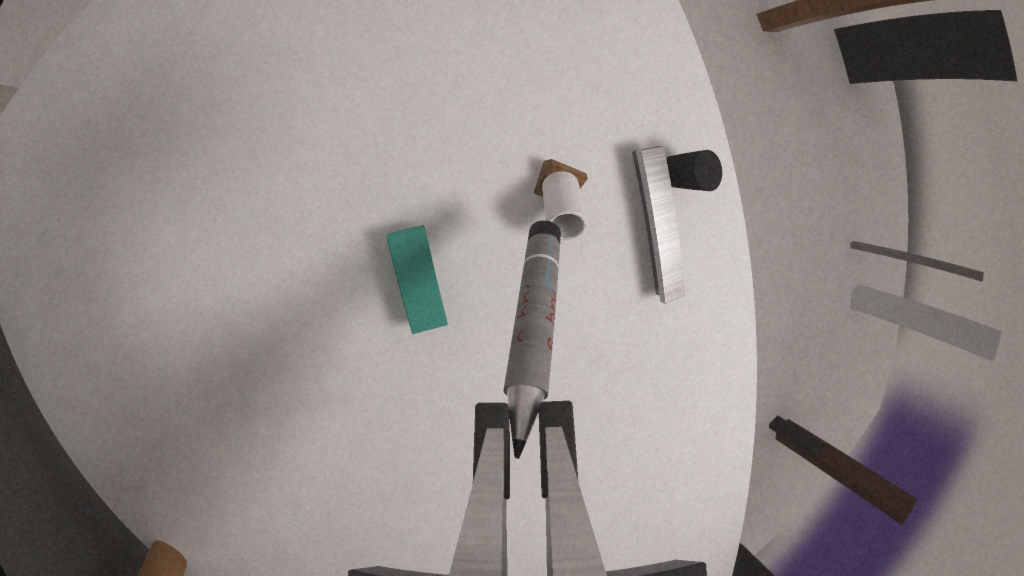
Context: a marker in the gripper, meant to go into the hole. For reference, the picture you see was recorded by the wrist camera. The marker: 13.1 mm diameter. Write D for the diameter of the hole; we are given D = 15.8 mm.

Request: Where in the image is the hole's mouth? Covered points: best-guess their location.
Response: (566, 226)
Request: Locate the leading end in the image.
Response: (545, 231)
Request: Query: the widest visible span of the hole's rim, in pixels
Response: 34
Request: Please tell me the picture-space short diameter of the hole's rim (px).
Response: 24
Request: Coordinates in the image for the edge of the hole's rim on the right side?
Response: (583, 225)
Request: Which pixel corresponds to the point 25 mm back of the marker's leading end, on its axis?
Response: (540, 275)
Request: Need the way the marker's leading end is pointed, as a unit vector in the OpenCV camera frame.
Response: [0.13, -0.75, 0.64]
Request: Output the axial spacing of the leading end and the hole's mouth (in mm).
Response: 15
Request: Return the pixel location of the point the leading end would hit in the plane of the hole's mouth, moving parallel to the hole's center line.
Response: (542, 207)
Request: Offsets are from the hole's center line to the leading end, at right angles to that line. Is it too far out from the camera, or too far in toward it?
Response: Too far in toward the camera, 14 mm.
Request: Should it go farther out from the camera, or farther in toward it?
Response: Farther out from the camera, 14 mm.
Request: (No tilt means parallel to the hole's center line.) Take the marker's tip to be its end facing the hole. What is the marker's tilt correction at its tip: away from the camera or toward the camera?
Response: The tip needs 6° toward the camera.
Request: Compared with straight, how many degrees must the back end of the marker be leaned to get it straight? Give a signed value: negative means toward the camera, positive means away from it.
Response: +6°
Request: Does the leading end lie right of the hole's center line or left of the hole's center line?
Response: left
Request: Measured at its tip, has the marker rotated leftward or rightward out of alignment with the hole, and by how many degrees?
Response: Rightward, 7°
